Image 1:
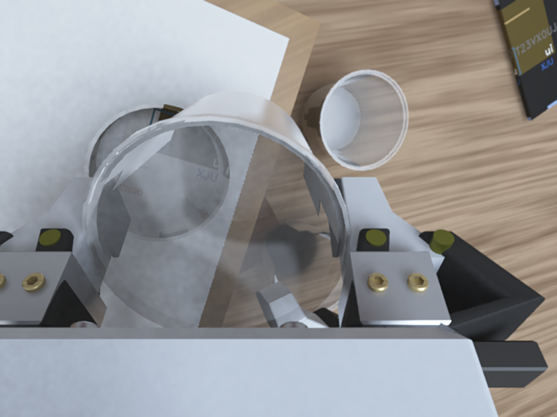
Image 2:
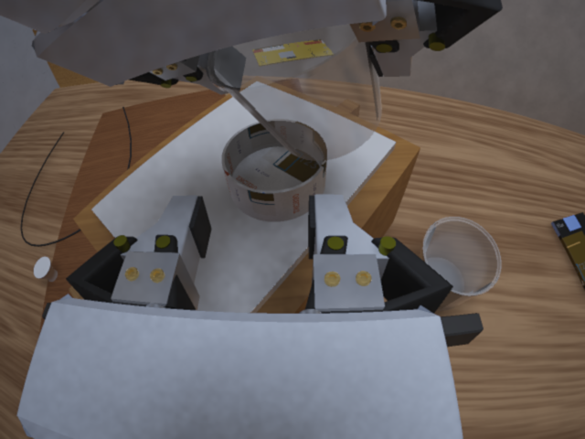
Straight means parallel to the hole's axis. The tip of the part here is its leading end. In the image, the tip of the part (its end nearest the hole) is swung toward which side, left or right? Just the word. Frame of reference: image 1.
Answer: right
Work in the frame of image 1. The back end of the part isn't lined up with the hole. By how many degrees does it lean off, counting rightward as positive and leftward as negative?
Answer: -17°
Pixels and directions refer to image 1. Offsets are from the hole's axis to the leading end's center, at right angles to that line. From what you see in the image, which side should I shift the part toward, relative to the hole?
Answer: The left
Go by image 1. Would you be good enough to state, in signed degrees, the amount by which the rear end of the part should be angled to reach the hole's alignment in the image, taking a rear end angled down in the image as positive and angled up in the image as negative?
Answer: -15°
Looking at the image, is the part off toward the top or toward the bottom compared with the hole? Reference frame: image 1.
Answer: It's off toward the top of the image.
